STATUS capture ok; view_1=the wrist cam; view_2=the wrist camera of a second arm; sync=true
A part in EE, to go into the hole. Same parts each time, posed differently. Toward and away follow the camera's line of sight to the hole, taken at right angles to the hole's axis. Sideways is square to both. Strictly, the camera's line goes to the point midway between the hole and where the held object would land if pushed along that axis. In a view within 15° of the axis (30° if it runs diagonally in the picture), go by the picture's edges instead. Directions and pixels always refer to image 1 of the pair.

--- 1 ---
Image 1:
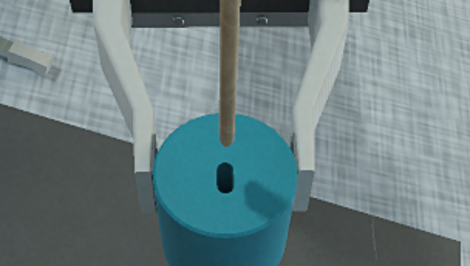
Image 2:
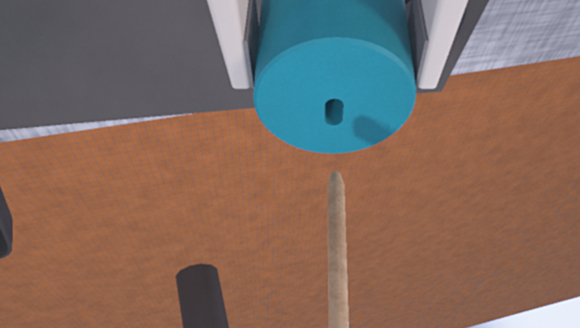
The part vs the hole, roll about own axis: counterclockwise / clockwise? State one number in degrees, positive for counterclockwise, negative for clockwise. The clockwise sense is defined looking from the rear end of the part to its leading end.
0

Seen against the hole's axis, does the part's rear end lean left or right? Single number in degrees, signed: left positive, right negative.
0

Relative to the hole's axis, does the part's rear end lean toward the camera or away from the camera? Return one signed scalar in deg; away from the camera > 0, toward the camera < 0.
0

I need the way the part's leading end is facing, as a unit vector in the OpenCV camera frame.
[-0.01, 0.52, 0.86]

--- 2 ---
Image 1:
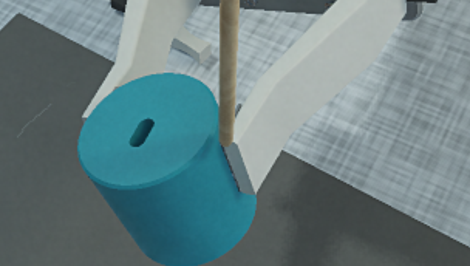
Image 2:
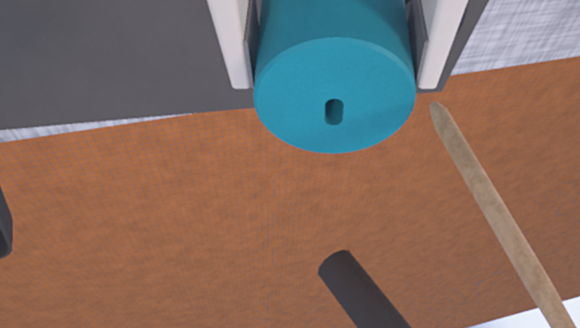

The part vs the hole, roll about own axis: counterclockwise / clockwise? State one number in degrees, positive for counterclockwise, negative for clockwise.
19

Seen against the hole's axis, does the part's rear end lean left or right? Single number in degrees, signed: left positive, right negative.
-13

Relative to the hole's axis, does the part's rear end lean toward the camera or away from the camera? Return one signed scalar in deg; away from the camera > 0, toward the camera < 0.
-13

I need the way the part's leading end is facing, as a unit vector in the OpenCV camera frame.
[-0.01, 0.52, 0.86]

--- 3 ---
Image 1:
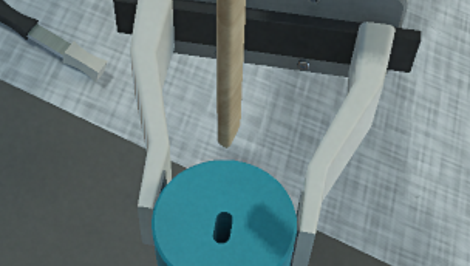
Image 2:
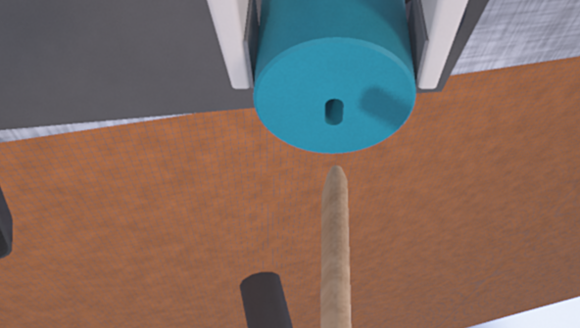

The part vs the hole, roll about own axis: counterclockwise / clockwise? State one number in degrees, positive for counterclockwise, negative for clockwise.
-15

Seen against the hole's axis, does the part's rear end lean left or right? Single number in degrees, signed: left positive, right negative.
0

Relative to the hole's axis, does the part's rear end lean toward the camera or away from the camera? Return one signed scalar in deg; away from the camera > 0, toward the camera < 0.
0

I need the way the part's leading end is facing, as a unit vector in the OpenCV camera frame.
[0.00, 0.52, 0.85]
